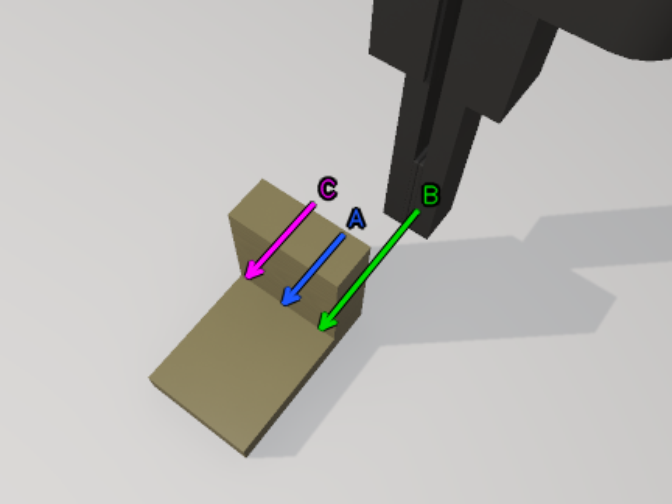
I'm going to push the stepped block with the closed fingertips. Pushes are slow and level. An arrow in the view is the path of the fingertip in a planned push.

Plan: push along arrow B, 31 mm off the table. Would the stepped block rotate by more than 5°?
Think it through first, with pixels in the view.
The push goes from (417, 211) to (321, 327).
In the view, it goes mostly down.
The center of mass is at (280, 302). Projected to the push's height, it's at (278, 286).
The push's line passes right of the center of mass.
Pushing down, right of the center of mass, turns it clockwise.
Answer: Yes
